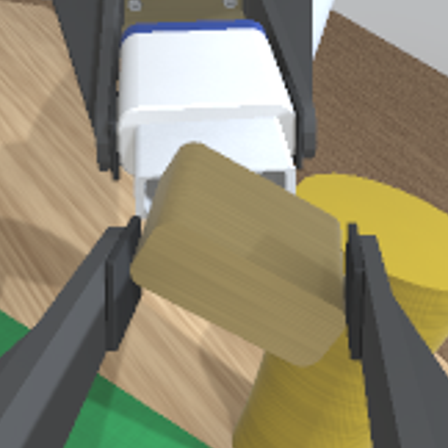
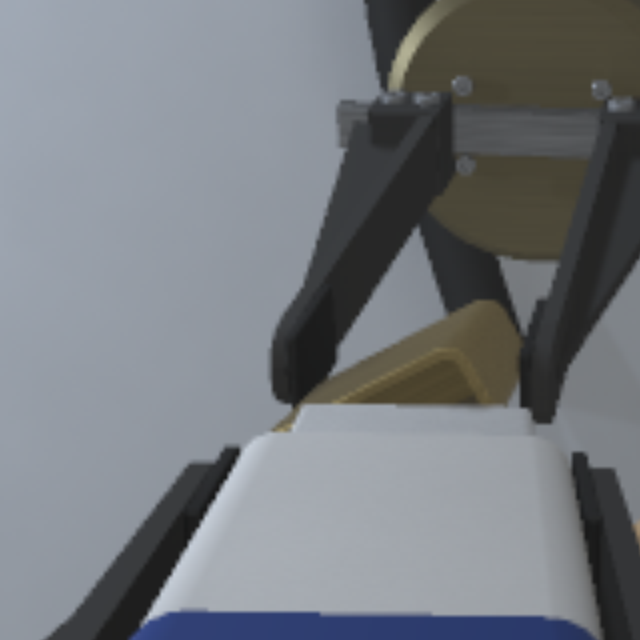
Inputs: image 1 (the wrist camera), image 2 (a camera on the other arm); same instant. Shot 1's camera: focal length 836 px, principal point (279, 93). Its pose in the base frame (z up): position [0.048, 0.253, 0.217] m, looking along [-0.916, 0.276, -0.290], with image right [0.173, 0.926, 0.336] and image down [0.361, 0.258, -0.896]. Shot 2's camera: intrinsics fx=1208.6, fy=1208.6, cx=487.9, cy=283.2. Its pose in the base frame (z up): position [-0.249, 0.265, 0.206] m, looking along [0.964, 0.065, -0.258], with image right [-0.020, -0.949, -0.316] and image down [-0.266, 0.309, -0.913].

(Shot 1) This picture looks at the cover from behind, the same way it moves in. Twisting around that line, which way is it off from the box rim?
Clockwise.
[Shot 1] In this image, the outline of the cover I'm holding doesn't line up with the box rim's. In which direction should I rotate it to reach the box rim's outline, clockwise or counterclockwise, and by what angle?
Counterclockwise, 30.8°.
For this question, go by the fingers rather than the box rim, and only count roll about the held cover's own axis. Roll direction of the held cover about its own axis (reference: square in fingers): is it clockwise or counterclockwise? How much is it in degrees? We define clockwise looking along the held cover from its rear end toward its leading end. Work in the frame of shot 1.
clockwise, 30.8 degrees
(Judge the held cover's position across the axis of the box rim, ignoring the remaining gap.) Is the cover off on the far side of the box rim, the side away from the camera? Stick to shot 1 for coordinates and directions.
Yes
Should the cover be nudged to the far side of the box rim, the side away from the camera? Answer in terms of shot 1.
No
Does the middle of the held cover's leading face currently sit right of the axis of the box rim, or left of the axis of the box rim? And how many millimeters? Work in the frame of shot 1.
right, 6 mm
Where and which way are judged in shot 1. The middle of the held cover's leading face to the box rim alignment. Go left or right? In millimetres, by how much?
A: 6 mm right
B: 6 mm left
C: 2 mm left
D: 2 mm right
B
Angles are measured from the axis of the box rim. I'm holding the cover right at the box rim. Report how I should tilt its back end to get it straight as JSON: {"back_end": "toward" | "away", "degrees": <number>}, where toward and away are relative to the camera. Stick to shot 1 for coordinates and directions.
{"back_end": "away", "degrees": 3.0}
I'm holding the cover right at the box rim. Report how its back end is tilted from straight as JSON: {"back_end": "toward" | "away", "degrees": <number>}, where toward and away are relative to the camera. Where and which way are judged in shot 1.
{"back_end": "toward", "degrees": 3.0}
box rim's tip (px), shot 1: (216, 193)
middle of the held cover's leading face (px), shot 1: (250, 206)
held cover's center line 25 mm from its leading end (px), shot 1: (240, 285)
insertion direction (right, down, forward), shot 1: [-0.15, -0.42, 0.90]
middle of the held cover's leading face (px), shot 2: (372, 438)
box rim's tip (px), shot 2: (416, 439)
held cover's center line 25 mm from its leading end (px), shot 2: (415, 384)
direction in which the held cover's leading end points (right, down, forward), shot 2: [-0.18, 0.22, -0.96]
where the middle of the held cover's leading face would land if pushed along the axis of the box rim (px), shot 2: (369, 446)
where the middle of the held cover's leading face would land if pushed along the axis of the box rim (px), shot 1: (248, 196)
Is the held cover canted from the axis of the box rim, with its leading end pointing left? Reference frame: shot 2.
yes
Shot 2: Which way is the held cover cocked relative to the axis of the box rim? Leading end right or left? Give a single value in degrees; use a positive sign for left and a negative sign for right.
10.0
